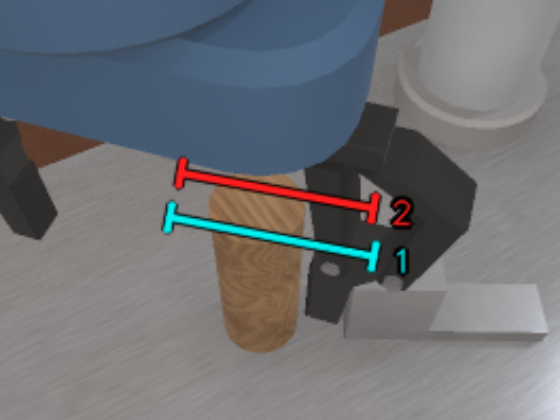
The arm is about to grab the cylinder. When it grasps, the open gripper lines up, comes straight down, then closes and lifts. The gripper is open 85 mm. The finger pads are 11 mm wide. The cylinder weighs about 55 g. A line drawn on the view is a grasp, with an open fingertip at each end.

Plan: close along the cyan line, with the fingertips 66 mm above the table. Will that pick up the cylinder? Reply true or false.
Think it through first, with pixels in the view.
Open fingertips: (169, 217) and (373, 256)
Way in: clear.
The fingers overlap it by 23 mm from their tips.
Width at the pads: 36 mm
Once gripped, the pads press on it head-on.
Weight: about 55 g
Center of mass: (259, 270), 4 mm horizontally from the middle of where it's gripped
The pads can hold that.
Answer: true
